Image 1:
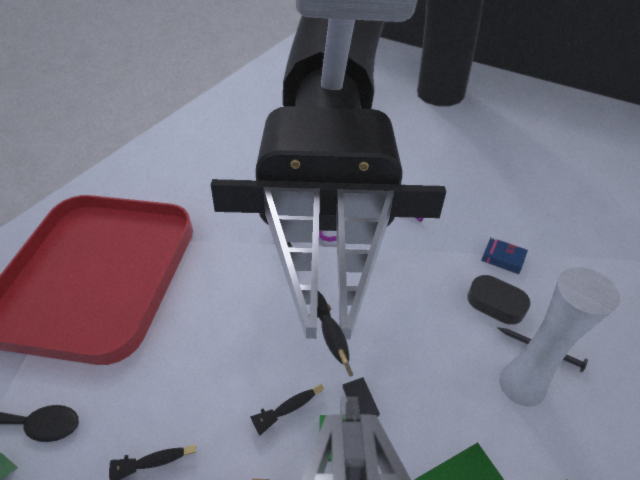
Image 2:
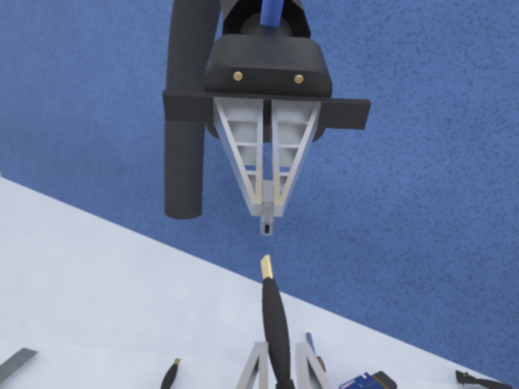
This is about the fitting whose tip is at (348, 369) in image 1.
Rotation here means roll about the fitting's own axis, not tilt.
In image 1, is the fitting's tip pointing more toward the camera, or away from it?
Toward
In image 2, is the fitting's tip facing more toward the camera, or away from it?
Away
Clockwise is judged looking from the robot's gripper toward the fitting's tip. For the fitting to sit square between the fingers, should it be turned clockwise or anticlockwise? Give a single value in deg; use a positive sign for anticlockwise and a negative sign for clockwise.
24
